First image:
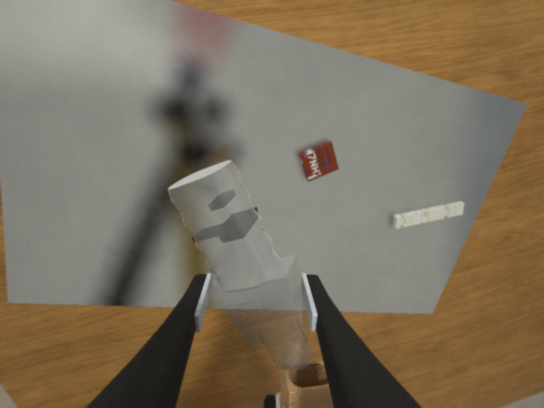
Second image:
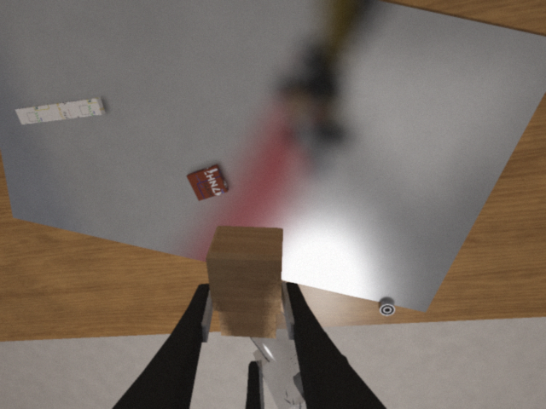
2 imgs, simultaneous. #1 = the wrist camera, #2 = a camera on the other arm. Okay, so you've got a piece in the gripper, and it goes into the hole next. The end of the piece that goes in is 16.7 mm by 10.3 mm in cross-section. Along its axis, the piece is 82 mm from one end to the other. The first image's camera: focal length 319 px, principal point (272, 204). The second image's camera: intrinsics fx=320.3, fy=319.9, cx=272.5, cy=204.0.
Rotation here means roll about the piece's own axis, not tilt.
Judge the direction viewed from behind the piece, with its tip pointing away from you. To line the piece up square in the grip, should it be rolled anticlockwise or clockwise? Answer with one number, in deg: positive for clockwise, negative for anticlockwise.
-22
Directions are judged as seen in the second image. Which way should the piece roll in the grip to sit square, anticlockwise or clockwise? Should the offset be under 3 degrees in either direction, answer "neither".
Clockwise
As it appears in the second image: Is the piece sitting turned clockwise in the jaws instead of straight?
No
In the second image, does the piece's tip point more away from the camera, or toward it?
Toward
